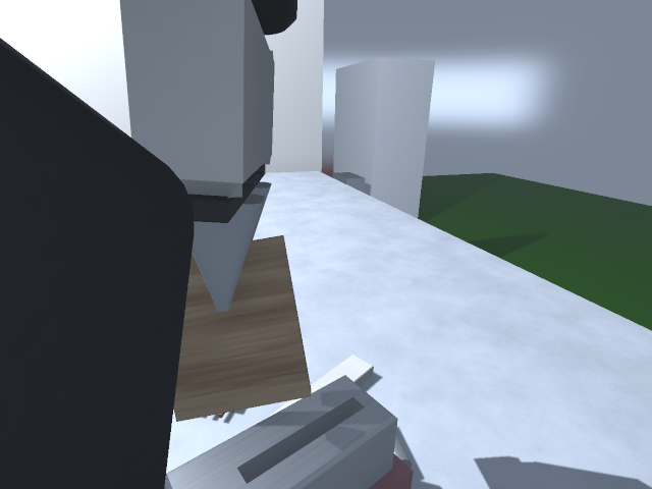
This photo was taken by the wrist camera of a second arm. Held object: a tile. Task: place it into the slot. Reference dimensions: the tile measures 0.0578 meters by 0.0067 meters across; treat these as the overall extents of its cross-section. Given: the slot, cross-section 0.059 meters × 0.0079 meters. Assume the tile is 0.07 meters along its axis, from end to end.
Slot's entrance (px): (307,434)
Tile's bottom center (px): (245,405)
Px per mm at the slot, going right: 2.4
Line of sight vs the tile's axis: 65.1°
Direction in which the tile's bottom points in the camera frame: [0.17, 0.98, 0.07]
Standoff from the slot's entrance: 5.8 mm
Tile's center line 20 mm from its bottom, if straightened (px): (242,367)
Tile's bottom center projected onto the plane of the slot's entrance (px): (246,415)
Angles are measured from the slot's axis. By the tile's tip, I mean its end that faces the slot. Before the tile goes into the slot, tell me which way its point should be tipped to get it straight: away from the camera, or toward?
Away
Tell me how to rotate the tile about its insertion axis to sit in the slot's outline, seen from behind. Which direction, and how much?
Counterclockwise, 34.4 degrees
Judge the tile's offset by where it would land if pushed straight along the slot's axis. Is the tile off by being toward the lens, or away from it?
Away from the lens, 13.7 mm.
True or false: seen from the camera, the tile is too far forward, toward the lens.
False
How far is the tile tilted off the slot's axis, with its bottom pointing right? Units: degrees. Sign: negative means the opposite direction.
7.9
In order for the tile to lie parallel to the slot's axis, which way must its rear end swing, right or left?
Right
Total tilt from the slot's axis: 19.5°
